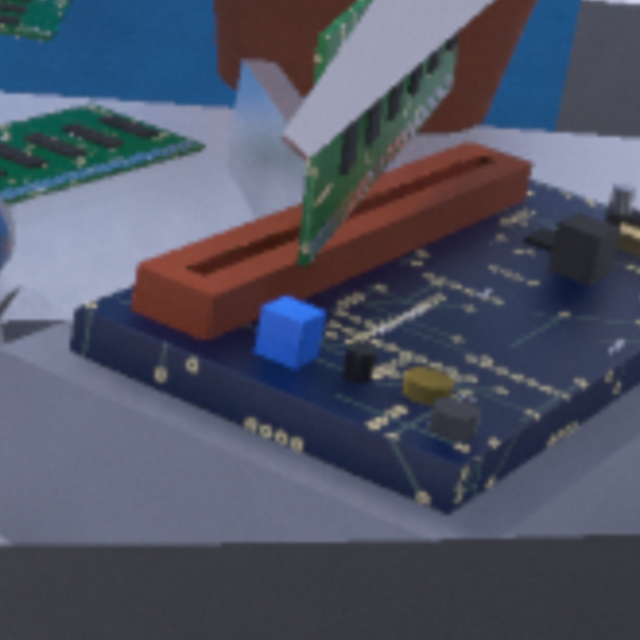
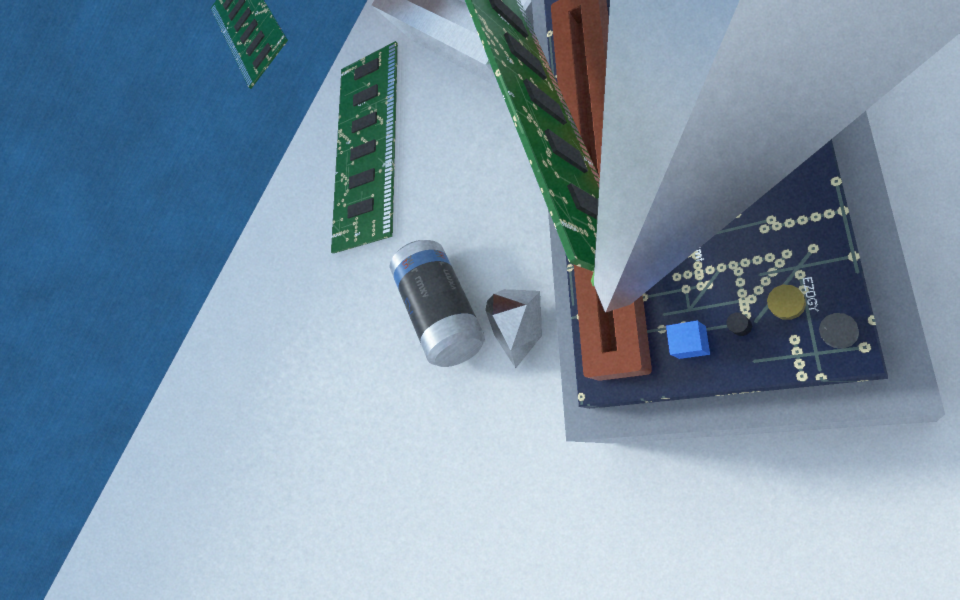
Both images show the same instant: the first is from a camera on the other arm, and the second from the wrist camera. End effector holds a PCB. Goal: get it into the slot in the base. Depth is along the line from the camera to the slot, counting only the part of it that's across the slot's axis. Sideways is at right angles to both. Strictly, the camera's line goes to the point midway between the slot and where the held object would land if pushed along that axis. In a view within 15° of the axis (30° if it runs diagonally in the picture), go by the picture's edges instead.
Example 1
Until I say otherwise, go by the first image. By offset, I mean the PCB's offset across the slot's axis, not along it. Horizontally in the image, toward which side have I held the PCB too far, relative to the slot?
The right.

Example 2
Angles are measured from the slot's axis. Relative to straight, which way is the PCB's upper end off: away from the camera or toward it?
Its upper end is off toward the camera.

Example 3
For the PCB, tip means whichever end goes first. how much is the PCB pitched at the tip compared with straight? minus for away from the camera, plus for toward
-3°

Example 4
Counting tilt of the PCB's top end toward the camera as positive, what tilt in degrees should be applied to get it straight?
-3°

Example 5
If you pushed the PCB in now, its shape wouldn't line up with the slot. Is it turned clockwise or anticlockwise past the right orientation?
It's turned anticlockwise past it.

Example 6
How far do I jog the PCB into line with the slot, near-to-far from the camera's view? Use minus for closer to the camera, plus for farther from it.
-10 mm

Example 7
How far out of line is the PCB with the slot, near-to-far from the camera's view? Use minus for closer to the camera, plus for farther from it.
+10 mm

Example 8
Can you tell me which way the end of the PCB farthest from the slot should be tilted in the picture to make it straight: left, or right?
Right

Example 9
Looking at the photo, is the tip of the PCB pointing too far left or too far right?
It's pointing too far right.

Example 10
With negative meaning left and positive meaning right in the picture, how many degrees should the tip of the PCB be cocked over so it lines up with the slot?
-4°
